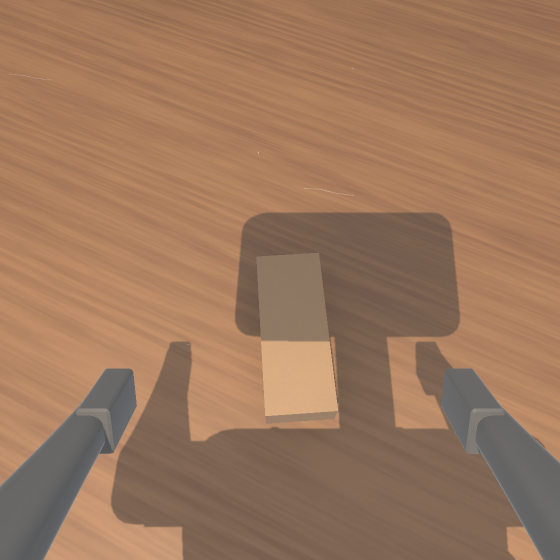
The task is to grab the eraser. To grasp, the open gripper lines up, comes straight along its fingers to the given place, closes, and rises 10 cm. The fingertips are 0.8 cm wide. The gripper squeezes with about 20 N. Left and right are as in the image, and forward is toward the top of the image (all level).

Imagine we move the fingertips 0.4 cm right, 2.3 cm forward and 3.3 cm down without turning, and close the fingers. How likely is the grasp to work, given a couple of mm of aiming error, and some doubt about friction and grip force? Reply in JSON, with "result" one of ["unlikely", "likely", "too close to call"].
{"result": "too close to call"}

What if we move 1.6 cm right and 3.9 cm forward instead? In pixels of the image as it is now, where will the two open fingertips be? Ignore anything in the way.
[213, 248] and [480, 247]

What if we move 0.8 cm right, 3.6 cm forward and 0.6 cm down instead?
[184, 265] and [443, 265]

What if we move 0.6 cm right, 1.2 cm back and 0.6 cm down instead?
[159, 445] and [467, 445]

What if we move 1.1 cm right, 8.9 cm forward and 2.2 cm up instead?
[198, 52] and [458, 52]
